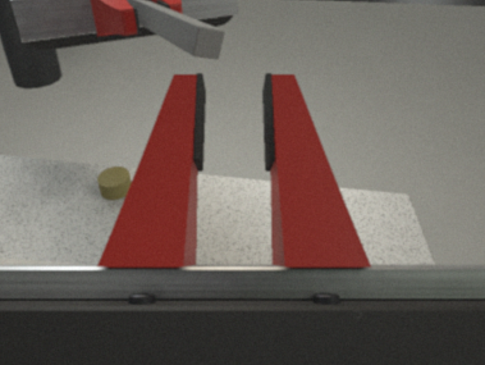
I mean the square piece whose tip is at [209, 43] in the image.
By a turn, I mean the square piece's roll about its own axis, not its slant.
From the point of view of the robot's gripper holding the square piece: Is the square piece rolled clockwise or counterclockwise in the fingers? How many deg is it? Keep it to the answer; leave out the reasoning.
18.3 degrees counterclockwise
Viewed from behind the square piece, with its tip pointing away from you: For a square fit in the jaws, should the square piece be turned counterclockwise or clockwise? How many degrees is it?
18.3 degrees clockwise
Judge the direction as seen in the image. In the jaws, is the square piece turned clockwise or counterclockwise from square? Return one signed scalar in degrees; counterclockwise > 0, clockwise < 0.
-18.3
